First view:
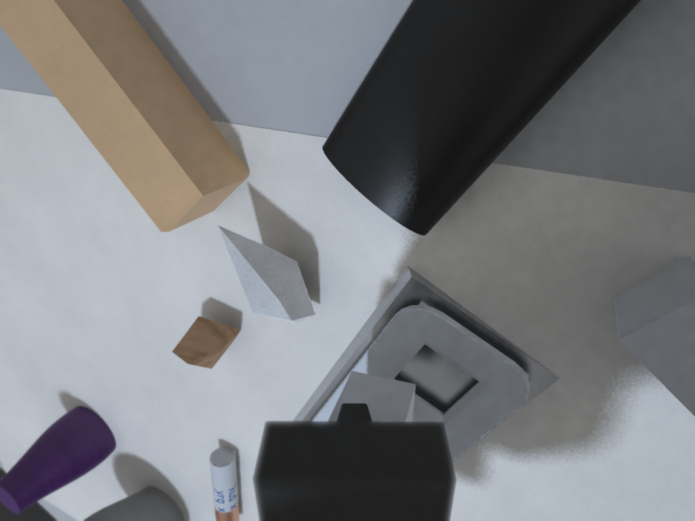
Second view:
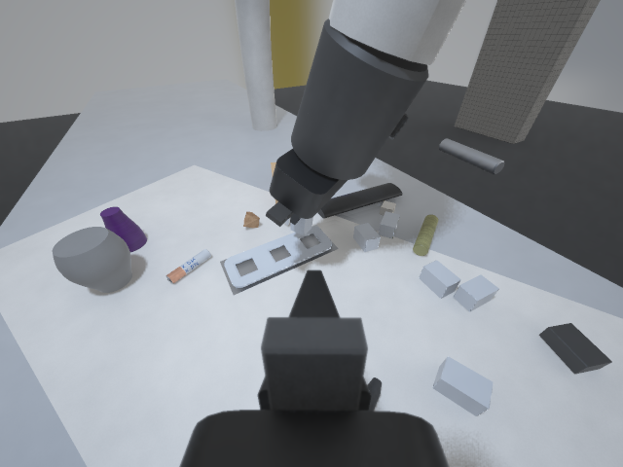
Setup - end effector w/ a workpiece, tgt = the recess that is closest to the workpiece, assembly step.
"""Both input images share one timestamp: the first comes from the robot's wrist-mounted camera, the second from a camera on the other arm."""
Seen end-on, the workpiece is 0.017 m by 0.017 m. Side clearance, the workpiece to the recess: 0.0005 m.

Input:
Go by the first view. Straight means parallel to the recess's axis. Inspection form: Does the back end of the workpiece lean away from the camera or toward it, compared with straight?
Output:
The back end leans 3° toward the camera.
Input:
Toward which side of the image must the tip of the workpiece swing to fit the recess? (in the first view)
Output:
Right
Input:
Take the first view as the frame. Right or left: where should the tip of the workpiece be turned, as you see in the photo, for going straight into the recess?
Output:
right
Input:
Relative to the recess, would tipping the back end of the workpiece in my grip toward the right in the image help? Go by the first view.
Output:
No
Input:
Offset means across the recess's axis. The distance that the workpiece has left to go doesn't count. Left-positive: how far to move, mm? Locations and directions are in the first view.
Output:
-11 mm
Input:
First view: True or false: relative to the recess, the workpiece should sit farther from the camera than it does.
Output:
False
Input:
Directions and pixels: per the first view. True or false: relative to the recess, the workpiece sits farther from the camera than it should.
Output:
True
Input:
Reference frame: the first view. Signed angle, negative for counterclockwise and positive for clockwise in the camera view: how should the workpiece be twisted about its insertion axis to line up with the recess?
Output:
28°
